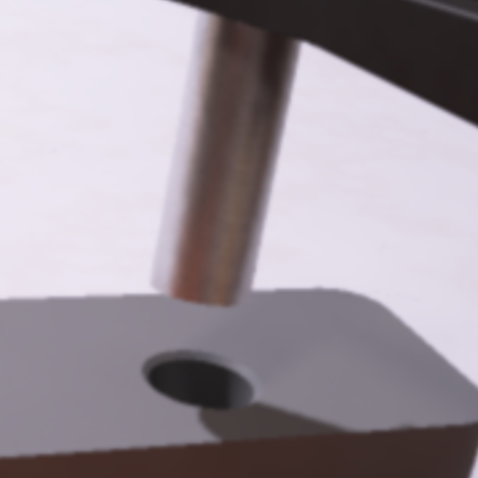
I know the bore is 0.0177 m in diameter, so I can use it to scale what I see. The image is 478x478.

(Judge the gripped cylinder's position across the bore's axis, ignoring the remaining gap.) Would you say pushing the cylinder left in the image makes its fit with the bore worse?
Yes

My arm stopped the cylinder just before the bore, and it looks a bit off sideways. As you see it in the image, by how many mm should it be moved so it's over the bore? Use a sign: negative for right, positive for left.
-3 mm

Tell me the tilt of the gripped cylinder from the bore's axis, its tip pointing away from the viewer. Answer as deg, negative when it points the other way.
-9

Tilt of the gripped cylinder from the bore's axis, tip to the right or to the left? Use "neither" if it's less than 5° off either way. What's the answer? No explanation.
neither

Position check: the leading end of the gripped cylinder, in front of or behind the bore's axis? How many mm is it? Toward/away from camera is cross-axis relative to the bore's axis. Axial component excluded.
in front, 7 mm

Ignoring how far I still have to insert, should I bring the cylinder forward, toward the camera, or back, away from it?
I should bring it back.
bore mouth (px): (202, 378)
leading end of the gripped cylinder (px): (199, 290)
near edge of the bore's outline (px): (197, 403)
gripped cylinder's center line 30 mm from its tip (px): (236, 94)
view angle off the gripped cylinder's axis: 75°
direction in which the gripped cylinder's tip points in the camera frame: [-0.14, 0.92, 0.36]
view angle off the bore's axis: 63°
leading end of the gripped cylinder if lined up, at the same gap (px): (222, 276)
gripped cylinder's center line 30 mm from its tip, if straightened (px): (235, 100)
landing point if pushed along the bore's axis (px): (179, 393)
